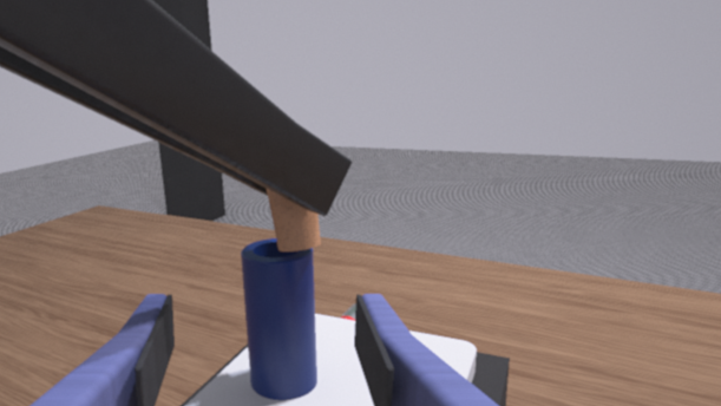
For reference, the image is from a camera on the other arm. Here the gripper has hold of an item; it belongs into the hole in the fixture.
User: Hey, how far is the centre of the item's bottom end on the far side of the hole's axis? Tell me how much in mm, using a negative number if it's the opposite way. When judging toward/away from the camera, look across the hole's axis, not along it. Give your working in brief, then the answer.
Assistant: Leading end at (299, 246), hole at (276, 249)
Gap along the axis ≈ 2.2 mm
Pushed straight in, it lands at (299, 254)
Its miss has a component of 5.9 px towards the camera
Scale that way ≈ 1.22 px/mm
Offset = 5.9 / 1.22 = 4.8 mm
Answer: -4.8
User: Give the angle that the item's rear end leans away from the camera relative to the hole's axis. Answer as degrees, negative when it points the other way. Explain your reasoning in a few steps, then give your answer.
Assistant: Leading end at (299, 246)
10 mm back along its center line: (294, 210)
If it were straight, that would be at (298, 211)
The difference has a component of 1.7 px away from the camera
At about 1.0 px/mm, that's 1.7 / 1.0 = 1.7 mm
Its rear end leans asin(1.7 / 10) = 10° that way, so its leading end points towards the camera
Answer: +10
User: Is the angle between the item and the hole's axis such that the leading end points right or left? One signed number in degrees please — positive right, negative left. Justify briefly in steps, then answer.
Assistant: Leading end at (299, 246)
10 mm back along its center line: (294, 210)
If it were straight, that would be at (298, 211)
The difference has a component of 3.7 px left
At about 3.7 px/mm, that's 3.7 / 3.7 = 1.0 mm
Its rear end leans asin(1.0 / 10) = 6° that way, so its leading end points right
Answer: +6
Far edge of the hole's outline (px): (276, 241)
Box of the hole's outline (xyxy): [253, 241, 300, 257]
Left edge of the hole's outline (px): (253, 250)
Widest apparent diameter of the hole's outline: 47 px
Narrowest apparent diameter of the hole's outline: 16 px
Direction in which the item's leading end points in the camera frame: [0.15, 0.98, 0.12]
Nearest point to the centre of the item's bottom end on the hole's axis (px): (276, 241)
